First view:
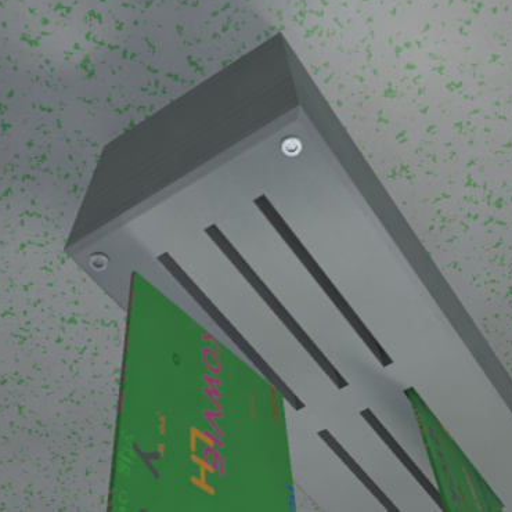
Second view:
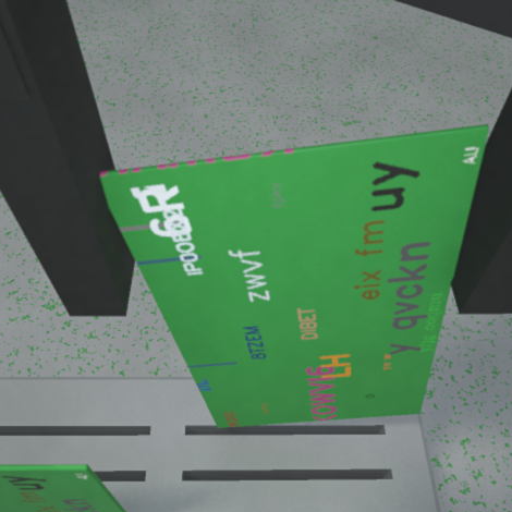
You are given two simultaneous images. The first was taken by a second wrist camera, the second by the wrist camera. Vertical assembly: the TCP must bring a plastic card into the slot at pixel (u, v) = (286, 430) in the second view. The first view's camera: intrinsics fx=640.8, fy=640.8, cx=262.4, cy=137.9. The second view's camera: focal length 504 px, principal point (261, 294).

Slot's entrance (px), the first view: (236, 337)
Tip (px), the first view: (215, 339)
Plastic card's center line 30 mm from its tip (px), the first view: (219, 484)
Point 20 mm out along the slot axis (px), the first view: (237, 409)
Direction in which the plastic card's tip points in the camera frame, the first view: [-0.08, -0.60, 0.80]
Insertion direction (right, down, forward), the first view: [-0.05, -0.43, 0.90]
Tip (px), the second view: (316, 419)
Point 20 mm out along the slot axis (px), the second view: (293, 401)
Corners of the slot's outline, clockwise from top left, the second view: (185, 425), (384, 425), (385, 434), (184, 435)
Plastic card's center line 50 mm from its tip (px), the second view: (303, 308)
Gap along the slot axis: 7.0 mm
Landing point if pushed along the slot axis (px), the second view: (313, 428)
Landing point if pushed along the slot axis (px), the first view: (215, 316)

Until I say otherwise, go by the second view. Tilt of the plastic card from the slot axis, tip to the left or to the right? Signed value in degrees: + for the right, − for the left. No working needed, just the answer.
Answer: 11.3

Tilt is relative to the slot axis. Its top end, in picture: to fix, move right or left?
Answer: right

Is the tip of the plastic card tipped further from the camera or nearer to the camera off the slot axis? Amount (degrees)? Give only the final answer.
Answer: Nearer, 0.4°

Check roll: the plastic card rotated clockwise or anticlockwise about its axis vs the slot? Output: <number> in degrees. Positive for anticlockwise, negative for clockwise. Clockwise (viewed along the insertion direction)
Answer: -0.3

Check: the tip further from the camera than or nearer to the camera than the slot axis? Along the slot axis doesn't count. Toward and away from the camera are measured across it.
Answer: Further

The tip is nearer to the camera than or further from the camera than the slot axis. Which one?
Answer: Further

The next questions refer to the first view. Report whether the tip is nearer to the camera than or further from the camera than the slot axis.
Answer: Nearer

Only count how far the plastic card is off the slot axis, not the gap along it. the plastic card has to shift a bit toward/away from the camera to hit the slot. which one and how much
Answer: away, 6.1 mm
